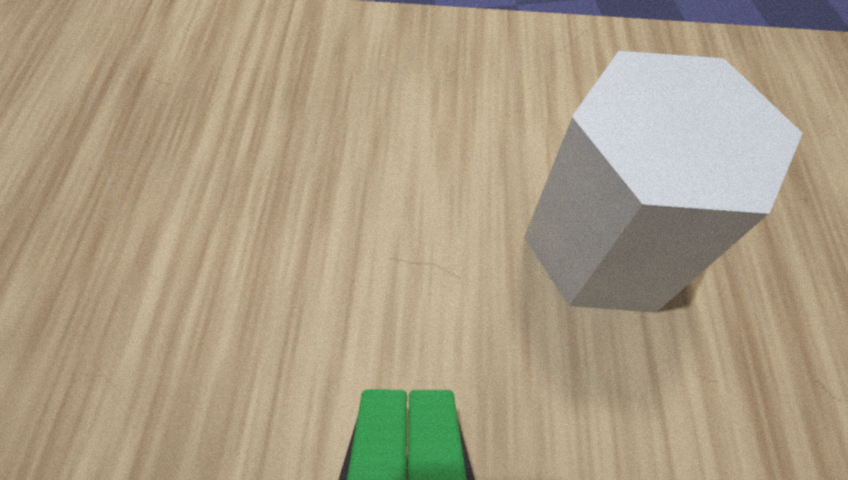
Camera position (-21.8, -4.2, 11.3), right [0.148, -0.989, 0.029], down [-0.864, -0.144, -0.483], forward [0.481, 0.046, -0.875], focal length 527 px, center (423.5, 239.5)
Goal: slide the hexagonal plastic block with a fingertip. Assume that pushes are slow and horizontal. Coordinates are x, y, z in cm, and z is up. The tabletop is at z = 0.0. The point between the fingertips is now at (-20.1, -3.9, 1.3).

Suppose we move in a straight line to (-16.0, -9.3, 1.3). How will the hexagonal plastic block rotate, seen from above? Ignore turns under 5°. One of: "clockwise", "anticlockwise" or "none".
anticlockwise
